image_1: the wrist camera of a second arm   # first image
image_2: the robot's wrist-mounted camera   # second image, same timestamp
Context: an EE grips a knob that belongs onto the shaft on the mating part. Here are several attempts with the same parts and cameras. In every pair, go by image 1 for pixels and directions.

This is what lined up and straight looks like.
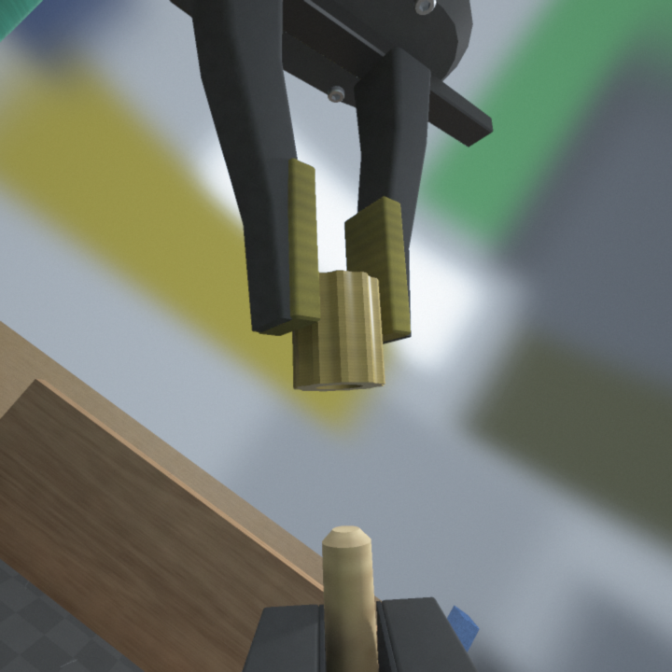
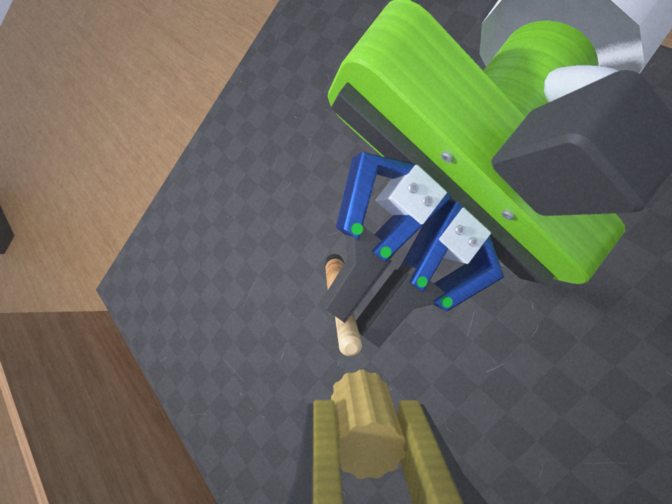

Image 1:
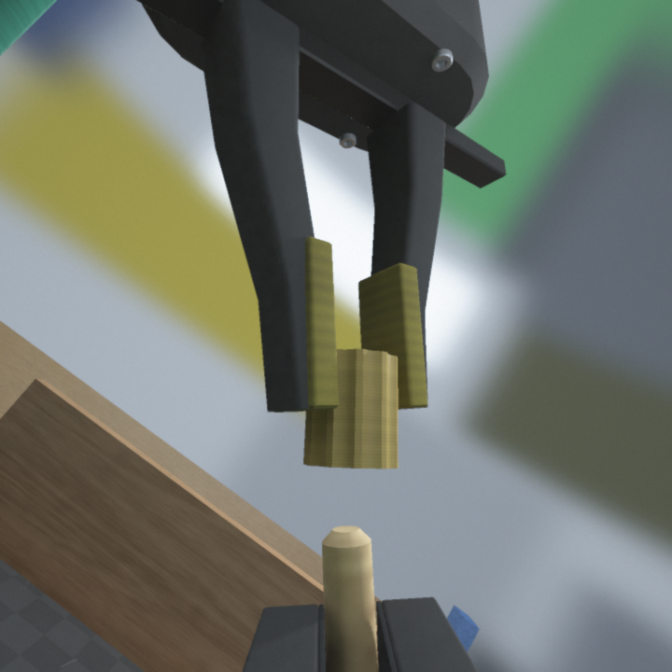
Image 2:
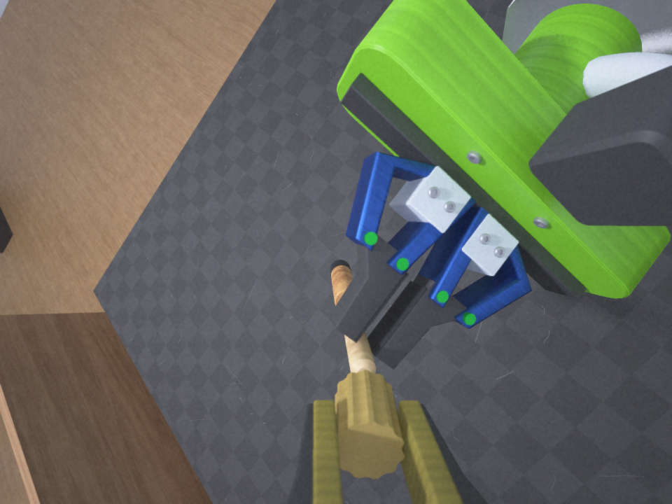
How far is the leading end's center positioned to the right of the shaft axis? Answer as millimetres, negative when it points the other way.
1.4

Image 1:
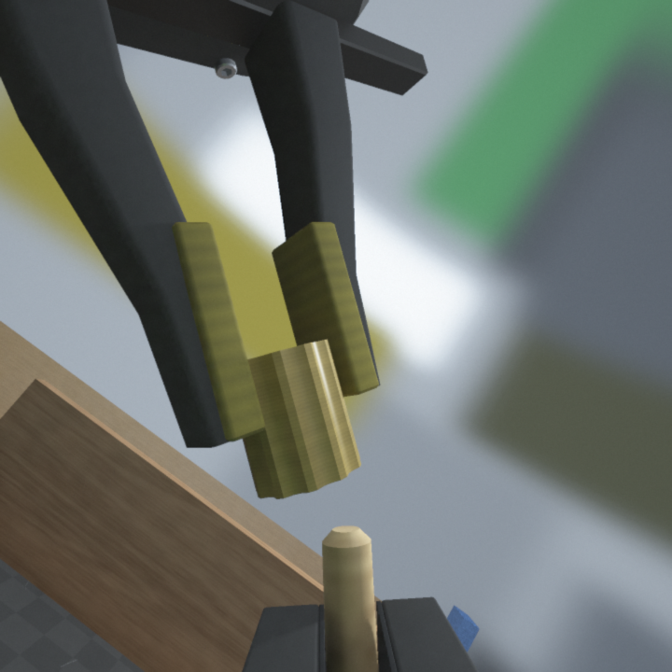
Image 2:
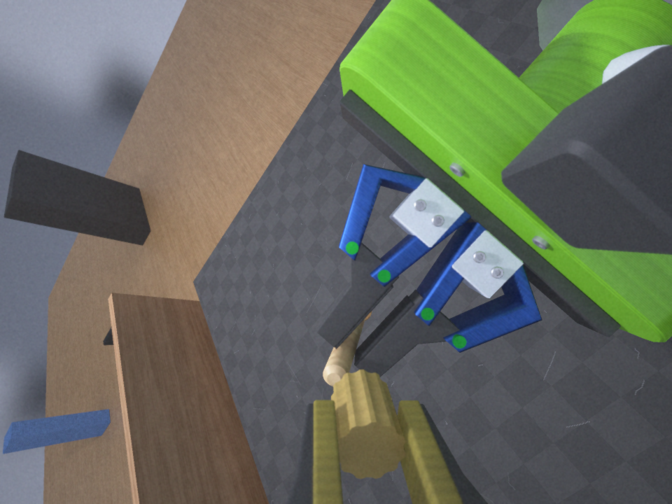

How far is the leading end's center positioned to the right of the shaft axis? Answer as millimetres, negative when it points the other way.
-5.9
